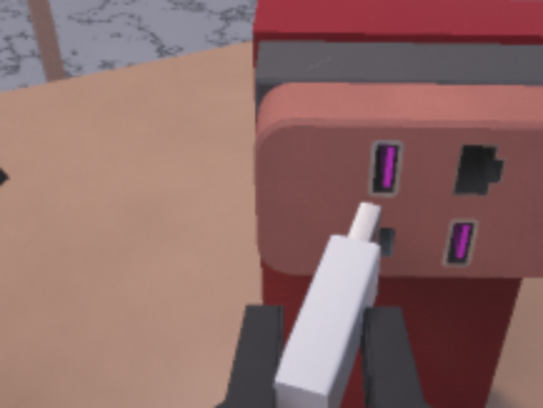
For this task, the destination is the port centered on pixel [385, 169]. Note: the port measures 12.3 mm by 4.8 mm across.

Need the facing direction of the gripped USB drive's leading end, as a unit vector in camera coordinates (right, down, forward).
[0.31, -0.74, 0.60]
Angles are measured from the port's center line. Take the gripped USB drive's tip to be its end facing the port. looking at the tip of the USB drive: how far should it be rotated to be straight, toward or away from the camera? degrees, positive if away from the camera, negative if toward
+6.8°
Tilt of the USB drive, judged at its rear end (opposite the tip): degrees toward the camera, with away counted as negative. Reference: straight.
-6.8°
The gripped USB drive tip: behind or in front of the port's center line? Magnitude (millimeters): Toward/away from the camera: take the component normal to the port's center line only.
Behind, 6 mm
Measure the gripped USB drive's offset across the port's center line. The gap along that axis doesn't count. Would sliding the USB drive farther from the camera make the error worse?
Yes
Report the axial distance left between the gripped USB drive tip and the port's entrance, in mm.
12 mm
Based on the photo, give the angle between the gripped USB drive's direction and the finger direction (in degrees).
19.2 deg
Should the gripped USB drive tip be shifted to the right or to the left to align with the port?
Right
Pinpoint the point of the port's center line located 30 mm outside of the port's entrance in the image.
(398, 255)
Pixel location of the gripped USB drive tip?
(369, 223)
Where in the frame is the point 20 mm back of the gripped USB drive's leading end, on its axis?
(344, 294)
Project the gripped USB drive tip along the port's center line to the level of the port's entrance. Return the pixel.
(366, 193)
